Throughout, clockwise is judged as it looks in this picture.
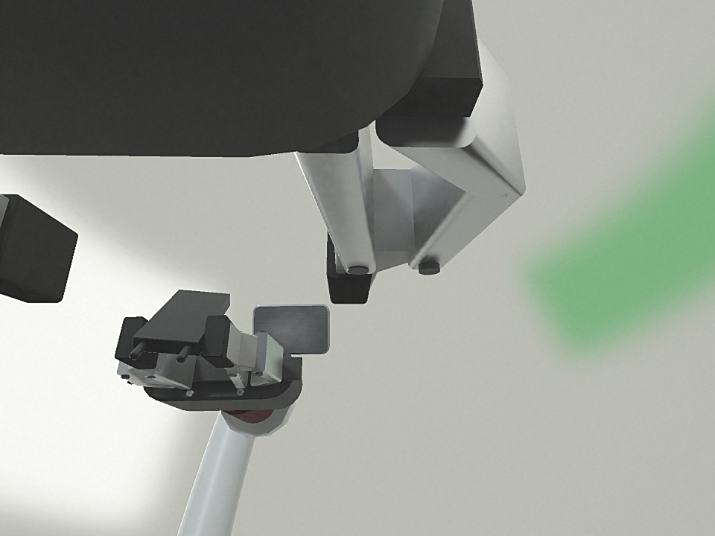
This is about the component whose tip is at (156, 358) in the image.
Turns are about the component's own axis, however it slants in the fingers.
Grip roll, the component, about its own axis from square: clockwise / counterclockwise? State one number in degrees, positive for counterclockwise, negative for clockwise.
-7
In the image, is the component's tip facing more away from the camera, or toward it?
Toward
